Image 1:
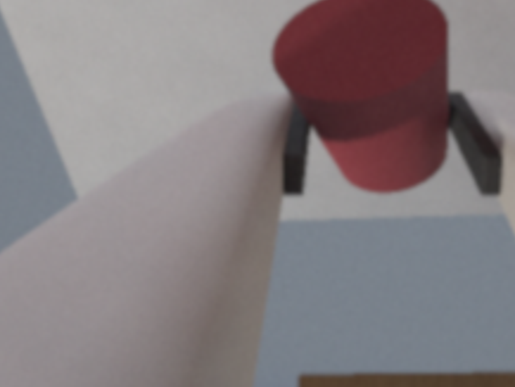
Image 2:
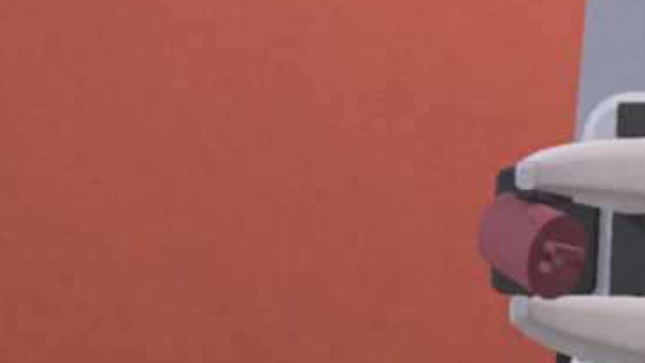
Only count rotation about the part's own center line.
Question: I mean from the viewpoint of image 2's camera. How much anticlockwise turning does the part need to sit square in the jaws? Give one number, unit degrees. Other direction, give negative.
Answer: 11
